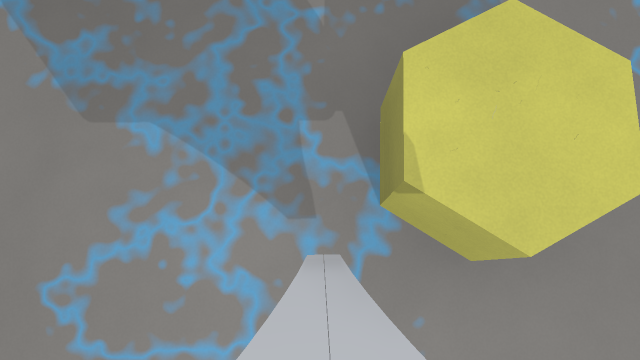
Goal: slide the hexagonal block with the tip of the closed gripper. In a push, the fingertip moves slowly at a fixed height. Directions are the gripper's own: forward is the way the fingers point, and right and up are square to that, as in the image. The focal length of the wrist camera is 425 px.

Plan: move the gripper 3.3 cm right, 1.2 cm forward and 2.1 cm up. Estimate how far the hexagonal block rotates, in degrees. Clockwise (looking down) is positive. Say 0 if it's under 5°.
0

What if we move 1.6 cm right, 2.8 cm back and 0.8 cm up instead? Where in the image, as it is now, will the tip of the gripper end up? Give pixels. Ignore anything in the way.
(392, 288)

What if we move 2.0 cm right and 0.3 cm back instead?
(388, 265)
